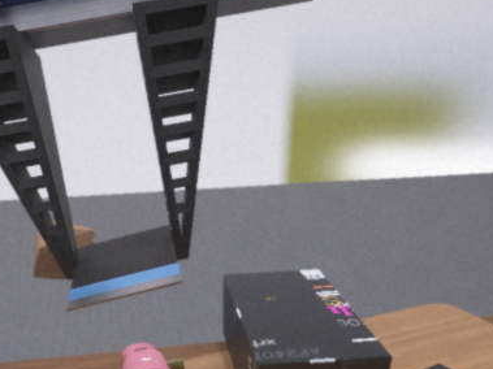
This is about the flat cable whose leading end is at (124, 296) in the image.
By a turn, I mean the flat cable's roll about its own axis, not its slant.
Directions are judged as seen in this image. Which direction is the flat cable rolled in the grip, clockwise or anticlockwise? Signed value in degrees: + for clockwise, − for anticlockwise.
-4.2

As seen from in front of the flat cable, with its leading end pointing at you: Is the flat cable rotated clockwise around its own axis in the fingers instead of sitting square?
No
